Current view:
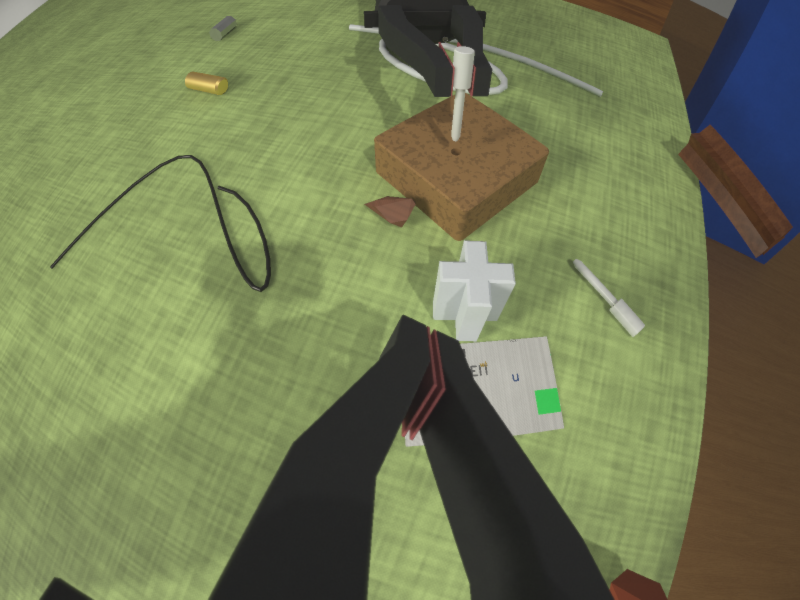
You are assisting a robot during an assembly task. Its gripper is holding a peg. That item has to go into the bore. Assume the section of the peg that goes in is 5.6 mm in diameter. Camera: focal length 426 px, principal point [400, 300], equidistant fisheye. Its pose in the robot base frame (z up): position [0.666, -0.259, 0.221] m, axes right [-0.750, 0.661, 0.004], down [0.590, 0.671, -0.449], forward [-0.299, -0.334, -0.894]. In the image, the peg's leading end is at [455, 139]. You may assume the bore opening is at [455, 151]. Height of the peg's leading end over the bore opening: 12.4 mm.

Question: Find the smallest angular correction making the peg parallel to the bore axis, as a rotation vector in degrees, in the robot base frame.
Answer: [-6, 5, 0]

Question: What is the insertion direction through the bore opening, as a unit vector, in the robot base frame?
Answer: [0.00, 0.00, -1.00]

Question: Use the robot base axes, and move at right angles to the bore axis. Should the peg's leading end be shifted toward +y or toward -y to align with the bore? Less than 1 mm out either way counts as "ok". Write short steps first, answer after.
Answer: Move to the right ≈ 1.4 mm, along [-0.62, 0.78, 0.00]
Move further from the camera ≈ 2.4 mm, along [-0.78, -0.62, 0.00]
y: 1.4 × 0.78 + 2.4 × -0.62 = -0.4 mm
=> ok

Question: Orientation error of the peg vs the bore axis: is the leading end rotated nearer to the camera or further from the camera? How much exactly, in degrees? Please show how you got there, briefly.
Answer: If it were straight, the peg would be seen about 49° from end-on
It's seen about 57° from end-on
Its top leans 57 - 49 = 8° further from the camera, so its leading end points nearer to the camera
=> nearer, 8°

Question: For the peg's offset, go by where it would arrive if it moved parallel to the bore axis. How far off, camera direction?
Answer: 2.4 mm too close to the camera.

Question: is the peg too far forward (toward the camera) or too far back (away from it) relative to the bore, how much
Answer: too far forward, 2.4 mm

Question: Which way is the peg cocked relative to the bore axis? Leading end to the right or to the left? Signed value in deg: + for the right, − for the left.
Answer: 1
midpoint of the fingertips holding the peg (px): [463, 82]
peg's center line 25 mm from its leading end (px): [459, 105]
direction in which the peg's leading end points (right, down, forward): [-0.01, 0.57, 0.82]
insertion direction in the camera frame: [0.00, 0.45, 0.89]
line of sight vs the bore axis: 47°
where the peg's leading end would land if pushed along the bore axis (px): [453, 154]
